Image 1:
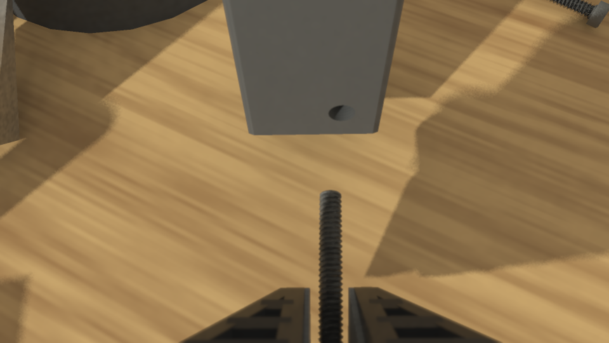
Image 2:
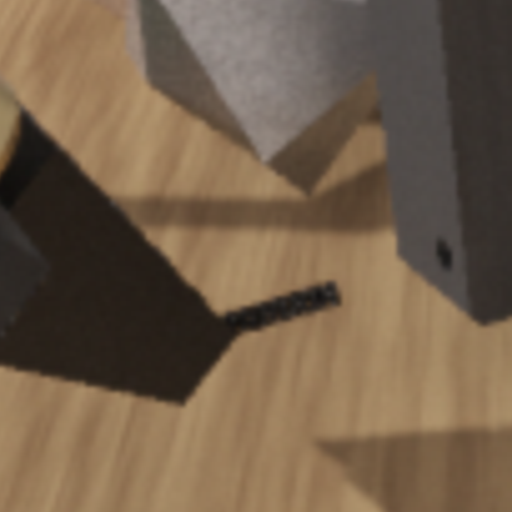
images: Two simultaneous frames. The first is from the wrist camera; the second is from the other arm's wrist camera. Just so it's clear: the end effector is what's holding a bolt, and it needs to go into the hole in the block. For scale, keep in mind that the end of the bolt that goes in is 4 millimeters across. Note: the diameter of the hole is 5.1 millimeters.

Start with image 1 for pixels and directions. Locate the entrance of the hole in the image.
(341, 113)
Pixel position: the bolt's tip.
(330, 194)
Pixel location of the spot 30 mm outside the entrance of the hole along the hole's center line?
(349, 267)
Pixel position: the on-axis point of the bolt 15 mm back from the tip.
(330, 277)
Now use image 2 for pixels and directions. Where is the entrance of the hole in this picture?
(444, 255)
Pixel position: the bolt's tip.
(336, 292)
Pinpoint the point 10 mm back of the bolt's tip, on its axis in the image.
(269, 312)
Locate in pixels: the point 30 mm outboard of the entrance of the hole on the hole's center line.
(247, 315)
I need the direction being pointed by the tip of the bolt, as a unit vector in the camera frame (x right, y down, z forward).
[0.89, -0.31, 0.33]
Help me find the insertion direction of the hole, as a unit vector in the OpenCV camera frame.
[0.88, -0.32, 0.35]
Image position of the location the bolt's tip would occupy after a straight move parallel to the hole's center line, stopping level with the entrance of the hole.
(437, 261)
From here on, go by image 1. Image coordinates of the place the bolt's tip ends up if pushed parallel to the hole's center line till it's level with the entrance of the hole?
(327, 119)
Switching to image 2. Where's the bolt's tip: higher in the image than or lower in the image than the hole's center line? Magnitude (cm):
Lower, 0.06 cm
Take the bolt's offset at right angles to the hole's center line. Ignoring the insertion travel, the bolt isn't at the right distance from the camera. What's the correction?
Bring it closer to the camera.
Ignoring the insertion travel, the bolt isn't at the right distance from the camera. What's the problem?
It's too far from the camera.
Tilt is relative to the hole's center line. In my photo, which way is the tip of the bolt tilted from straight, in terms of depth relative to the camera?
Toward the camera
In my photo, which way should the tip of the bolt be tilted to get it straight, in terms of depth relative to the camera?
Away from the camera
